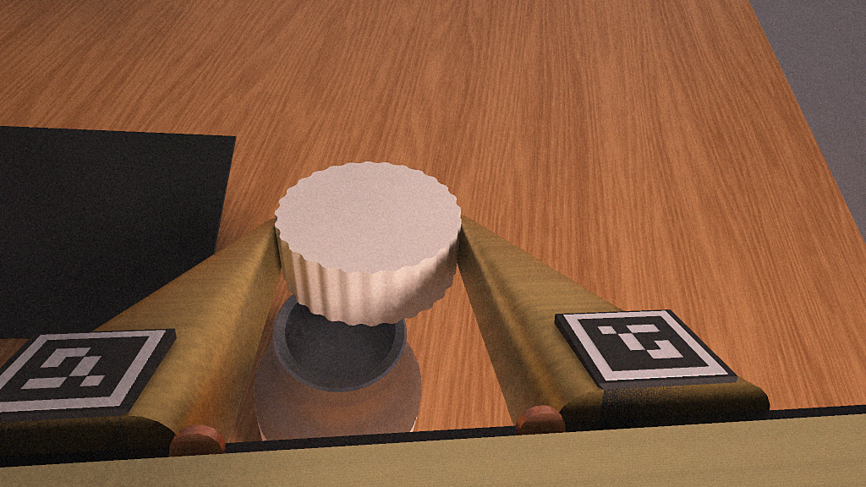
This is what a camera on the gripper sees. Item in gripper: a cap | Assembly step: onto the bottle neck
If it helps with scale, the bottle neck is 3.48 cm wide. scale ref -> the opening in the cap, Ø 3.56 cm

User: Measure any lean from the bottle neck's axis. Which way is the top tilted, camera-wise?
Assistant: Away from the camera.
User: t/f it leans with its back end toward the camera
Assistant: false
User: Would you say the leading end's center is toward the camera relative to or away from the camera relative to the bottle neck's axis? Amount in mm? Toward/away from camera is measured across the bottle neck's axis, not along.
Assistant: 5.9 mm away
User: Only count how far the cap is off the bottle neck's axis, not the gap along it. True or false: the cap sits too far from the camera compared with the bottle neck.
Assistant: True
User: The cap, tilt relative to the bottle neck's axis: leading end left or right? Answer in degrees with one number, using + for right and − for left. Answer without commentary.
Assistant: +4
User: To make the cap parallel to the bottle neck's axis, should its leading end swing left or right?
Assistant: left
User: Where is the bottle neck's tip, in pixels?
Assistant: [341, 328]
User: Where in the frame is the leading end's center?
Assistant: [370, 261]
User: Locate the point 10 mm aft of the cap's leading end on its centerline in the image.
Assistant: [369, 229]
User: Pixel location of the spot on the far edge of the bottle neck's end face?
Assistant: [344, 277]
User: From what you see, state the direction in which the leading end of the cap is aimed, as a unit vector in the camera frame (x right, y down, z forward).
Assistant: [-0.05, 0.77, 0.64]
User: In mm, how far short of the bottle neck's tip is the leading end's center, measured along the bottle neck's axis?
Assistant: 21.7 mm
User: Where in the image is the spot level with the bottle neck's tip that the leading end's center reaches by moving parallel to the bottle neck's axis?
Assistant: [366, 310]
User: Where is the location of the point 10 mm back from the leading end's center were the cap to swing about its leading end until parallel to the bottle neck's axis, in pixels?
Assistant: [373, 234]
